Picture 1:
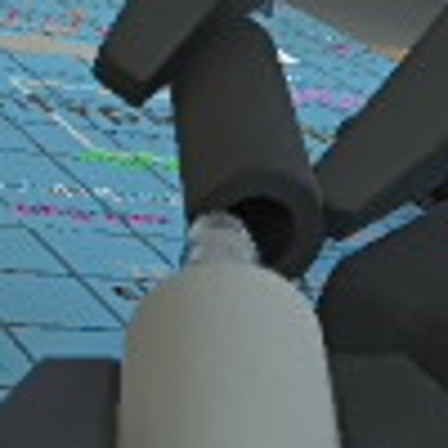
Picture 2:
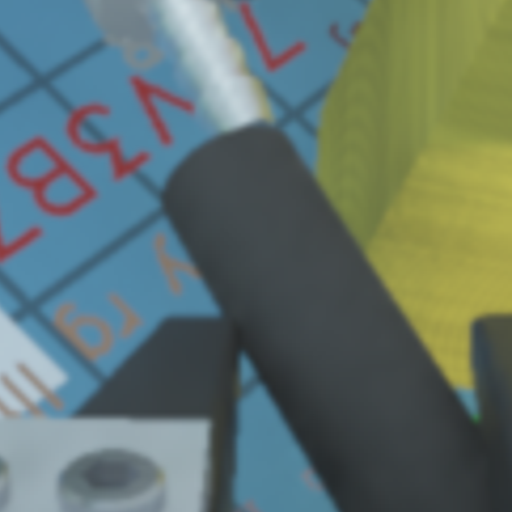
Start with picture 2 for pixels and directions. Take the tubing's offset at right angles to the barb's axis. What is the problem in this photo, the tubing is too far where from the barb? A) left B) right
A
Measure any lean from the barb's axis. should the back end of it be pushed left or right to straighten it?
left
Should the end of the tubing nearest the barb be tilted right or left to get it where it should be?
right
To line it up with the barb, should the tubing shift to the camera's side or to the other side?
the other side
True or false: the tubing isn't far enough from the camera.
True
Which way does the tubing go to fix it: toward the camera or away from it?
Away from the camera, 1.7 mm.
